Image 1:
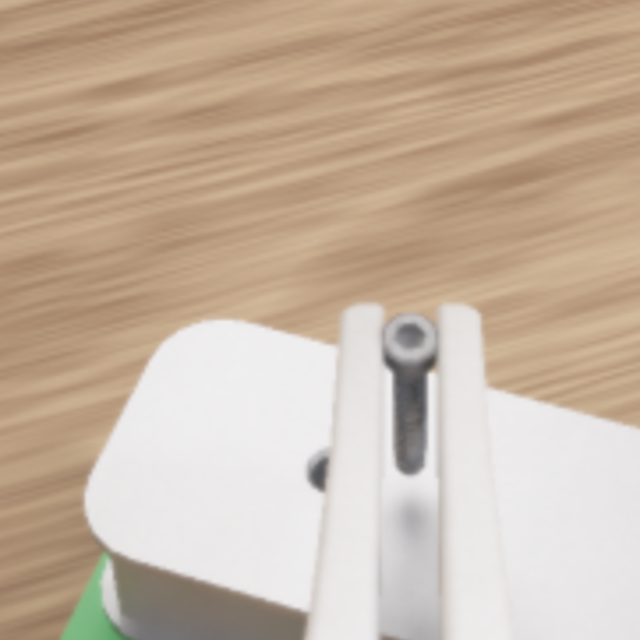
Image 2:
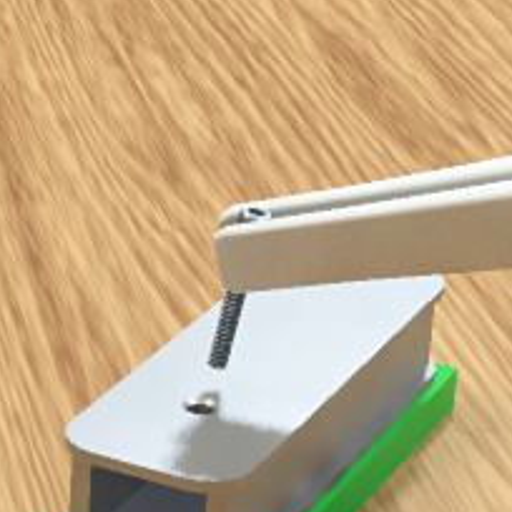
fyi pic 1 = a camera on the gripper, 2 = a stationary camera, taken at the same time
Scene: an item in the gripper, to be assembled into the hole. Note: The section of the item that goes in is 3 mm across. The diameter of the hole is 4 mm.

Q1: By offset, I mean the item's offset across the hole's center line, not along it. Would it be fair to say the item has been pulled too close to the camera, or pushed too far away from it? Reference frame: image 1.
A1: pulled

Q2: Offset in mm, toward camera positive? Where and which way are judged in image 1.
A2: 1.5 mm

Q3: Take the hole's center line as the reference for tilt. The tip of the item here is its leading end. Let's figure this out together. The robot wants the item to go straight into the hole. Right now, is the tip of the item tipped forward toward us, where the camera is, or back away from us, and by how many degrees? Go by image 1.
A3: Back away from us, 10 degrees.

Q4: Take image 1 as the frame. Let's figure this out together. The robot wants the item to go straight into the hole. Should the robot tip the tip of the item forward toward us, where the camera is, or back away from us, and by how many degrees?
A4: Forward toward us, 10 degrees.

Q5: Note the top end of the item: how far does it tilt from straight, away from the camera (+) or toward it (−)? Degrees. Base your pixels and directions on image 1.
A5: -10°

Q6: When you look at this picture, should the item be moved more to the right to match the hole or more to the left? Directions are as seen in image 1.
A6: left

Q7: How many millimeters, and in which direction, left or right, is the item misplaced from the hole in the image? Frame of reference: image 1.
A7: 6.8 mm, right

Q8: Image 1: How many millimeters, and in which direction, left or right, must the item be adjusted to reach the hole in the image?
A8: 6.8 mm, left
